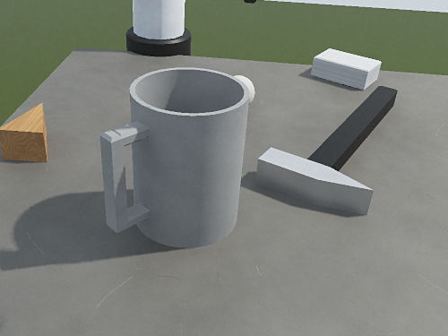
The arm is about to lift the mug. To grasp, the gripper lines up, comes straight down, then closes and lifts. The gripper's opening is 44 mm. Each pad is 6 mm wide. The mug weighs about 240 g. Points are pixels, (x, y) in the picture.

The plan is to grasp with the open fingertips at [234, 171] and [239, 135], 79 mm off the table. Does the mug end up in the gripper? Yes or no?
No
